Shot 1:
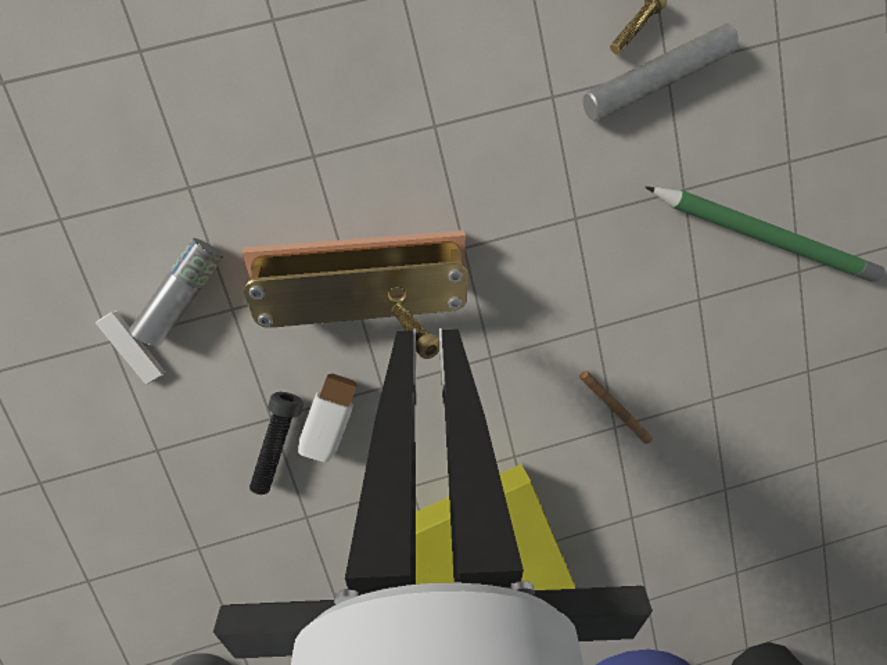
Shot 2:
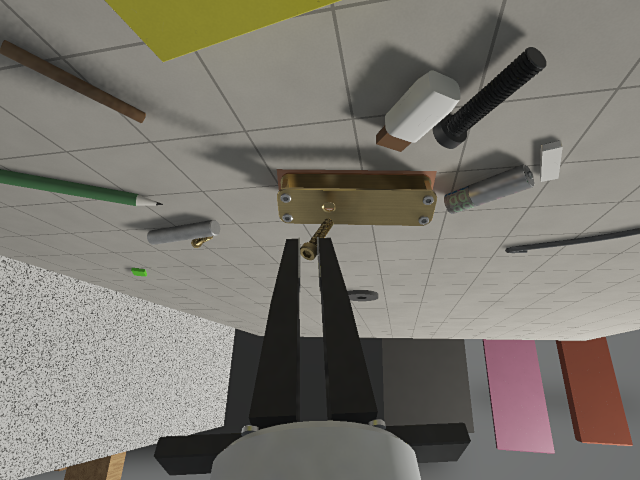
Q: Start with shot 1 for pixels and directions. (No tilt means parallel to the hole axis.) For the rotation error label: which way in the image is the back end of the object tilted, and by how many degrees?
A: Right, 21°

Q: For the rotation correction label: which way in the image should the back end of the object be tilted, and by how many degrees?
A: Left, 21°

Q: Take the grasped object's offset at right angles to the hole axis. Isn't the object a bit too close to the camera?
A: Yes
